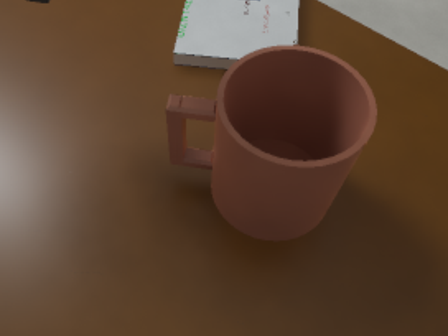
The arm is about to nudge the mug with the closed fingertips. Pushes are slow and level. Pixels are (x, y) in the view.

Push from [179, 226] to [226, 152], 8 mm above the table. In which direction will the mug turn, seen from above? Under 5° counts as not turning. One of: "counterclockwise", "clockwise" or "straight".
clockwise
